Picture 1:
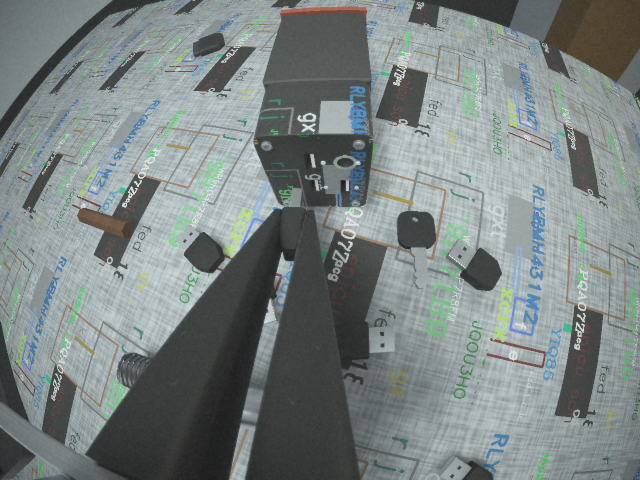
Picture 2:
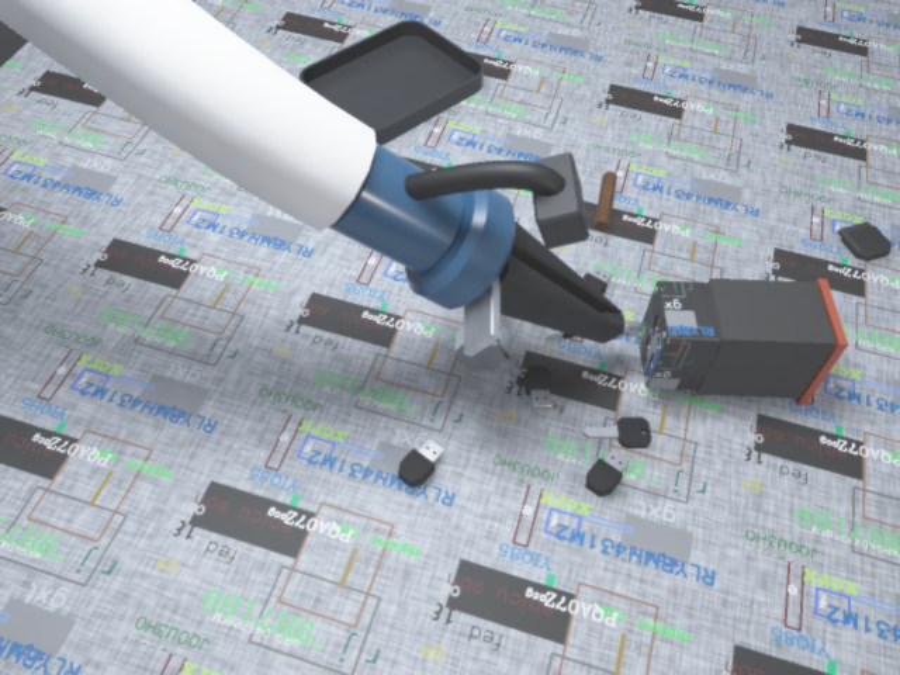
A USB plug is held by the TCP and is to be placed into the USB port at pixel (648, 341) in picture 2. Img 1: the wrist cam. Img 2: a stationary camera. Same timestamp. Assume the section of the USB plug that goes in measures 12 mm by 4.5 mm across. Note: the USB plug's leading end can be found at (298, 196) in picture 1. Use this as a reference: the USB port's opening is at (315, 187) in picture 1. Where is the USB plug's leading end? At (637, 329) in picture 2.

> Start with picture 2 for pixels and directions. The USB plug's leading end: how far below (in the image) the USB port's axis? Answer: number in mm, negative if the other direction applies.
-7.2
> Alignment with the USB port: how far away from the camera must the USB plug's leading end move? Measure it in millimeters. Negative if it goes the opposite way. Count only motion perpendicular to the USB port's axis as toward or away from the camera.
-2.0
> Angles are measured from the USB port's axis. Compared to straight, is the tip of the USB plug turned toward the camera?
No
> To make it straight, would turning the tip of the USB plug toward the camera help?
Yes
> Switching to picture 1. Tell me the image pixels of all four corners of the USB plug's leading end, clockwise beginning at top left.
(292, 187), (302, 187), (304, 204), (294, 204)
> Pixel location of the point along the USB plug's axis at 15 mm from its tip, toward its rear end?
(294, 224)
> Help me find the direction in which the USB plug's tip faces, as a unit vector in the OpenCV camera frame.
[0.06, -0.86, 0.50]
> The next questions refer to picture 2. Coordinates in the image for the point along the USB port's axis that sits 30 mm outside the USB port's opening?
(601, 339)
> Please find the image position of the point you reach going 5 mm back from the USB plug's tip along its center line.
(630, 328)
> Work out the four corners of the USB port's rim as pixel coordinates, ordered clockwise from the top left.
(650, 332), (651, 338), (646, 350), (645, 344)
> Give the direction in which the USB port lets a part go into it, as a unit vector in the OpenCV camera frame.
[1.00, 0.04, 0.03]
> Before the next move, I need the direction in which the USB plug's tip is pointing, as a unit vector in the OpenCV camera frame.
[0.98, 0.13, 0.16]
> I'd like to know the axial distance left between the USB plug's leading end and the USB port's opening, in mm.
6.6
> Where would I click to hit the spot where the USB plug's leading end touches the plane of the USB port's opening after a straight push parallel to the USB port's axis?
(647, 330)
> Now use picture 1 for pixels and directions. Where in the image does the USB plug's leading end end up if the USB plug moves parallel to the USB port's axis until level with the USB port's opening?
(299, 183)
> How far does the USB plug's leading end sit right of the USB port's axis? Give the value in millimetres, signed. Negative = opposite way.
-7.3
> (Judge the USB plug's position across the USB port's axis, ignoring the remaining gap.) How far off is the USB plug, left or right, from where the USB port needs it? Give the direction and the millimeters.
7.3 mm left
